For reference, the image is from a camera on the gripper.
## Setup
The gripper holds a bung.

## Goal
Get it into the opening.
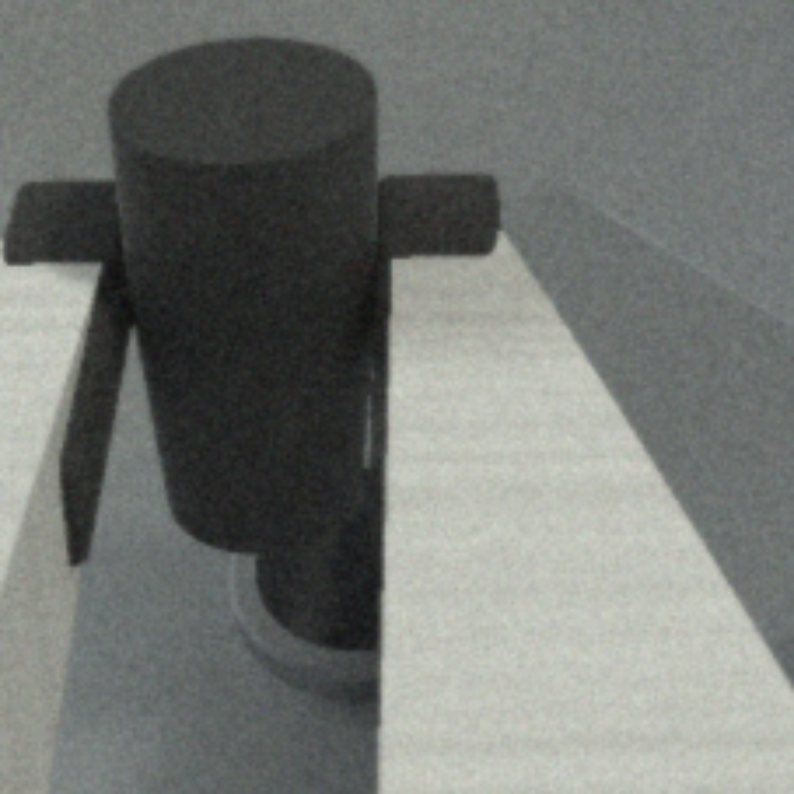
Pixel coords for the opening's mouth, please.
[370, 553]
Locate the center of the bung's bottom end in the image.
[265, 489]
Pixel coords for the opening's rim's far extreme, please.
[349, 469]
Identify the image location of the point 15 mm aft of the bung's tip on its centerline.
[254, 296]
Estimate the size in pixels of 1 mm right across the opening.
14.5
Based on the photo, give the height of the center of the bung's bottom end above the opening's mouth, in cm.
0.90
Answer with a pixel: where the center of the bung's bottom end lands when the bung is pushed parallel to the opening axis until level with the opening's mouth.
[287, 581]
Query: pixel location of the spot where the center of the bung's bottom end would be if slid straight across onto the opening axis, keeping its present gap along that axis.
[351, 461]
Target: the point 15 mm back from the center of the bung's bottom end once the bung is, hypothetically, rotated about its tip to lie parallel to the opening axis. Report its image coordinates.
[226, 322]
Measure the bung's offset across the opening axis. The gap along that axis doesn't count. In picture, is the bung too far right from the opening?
No
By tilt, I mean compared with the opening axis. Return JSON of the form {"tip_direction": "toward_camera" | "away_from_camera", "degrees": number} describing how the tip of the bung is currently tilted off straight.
{"tip_direction": "toward_camera", "degrees": 8}
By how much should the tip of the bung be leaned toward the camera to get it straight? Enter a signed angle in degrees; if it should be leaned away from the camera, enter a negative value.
-8°
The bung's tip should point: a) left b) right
b
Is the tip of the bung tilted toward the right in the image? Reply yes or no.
no
